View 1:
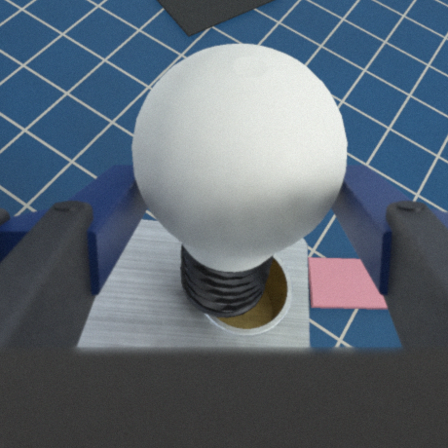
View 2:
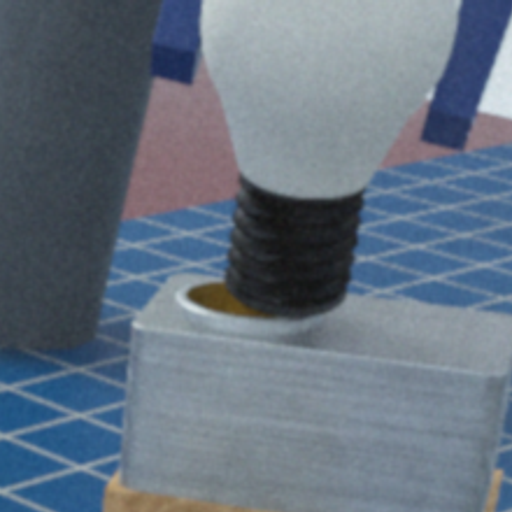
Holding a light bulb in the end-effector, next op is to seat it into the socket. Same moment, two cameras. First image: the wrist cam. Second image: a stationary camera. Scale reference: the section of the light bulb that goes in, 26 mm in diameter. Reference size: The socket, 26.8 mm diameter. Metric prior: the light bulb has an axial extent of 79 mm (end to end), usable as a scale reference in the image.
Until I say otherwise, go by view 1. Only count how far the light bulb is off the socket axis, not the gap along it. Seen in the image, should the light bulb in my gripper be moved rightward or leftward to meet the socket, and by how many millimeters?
Rightward, 7 mm

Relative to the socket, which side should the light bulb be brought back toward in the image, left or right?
Right

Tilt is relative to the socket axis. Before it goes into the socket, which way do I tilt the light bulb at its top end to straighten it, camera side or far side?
Camera side

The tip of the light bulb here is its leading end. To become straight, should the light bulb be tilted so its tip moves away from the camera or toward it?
It should be tilted so its tip moves away from the camera.

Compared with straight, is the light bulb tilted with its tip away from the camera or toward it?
It's tilted with its tip toward the camera.

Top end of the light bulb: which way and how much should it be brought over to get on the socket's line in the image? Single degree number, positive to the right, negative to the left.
6°
